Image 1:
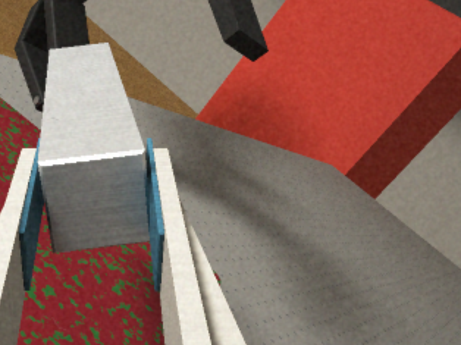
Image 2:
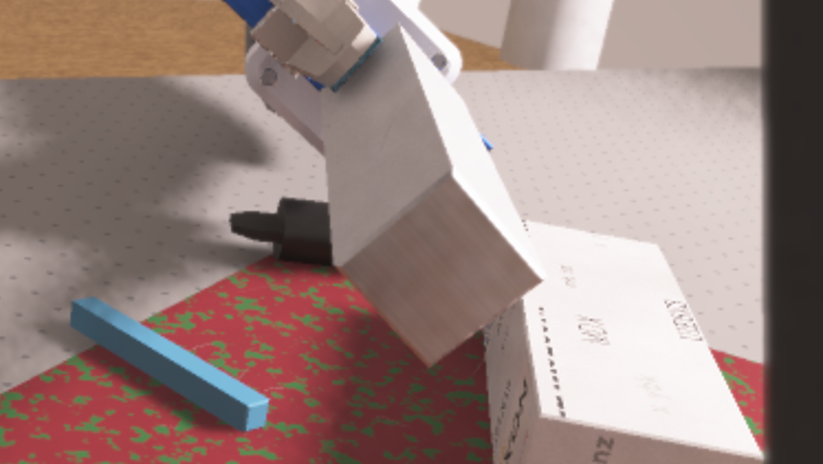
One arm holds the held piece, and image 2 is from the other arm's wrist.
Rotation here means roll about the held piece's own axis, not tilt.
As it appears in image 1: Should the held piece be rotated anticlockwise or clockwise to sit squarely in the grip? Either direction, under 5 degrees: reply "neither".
clockwise

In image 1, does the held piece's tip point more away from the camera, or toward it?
away
